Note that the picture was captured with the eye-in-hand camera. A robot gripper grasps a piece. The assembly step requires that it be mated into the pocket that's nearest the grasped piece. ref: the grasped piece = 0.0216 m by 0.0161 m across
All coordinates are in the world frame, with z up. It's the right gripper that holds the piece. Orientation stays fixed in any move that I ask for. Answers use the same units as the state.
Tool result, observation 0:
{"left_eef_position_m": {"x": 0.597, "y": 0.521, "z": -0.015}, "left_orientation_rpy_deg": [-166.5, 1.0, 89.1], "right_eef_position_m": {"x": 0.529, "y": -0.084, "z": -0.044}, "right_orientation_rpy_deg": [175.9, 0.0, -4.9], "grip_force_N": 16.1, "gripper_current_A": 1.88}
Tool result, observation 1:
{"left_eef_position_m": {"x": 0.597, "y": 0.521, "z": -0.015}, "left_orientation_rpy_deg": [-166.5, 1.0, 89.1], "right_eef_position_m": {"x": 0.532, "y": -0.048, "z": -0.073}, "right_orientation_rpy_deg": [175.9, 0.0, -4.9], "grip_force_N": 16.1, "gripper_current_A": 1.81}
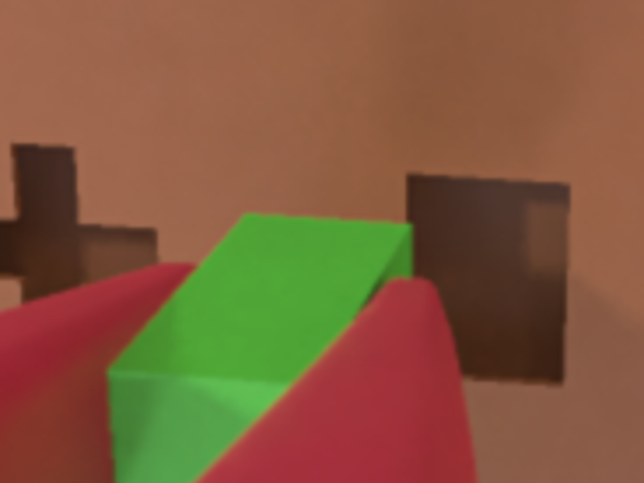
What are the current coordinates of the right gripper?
{"x": 0.532, "y": -0.048, "z": -0.073}

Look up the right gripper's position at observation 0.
{"x": 0.529, "y": -0.084, "z": -0.044}
